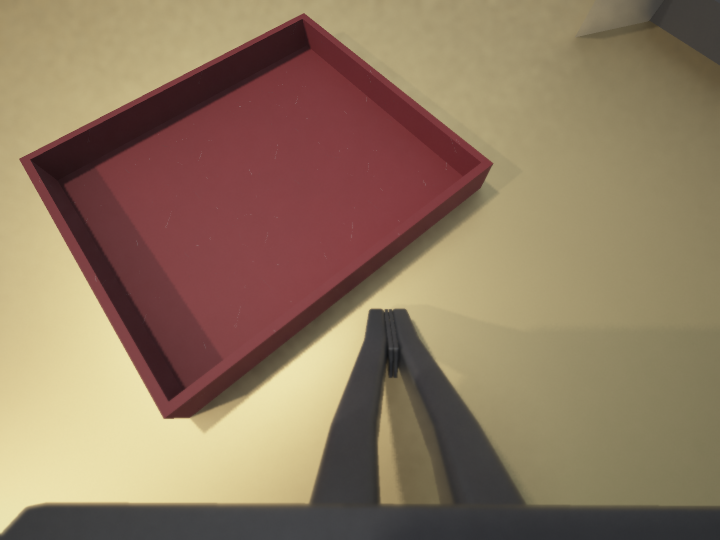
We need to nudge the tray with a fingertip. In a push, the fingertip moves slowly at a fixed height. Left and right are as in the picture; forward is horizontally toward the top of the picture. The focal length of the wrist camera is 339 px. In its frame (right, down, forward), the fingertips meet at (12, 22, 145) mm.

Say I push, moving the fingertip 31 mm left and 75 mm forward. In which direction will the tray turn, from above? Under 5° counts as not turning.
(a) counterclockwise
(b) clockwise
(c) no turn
a
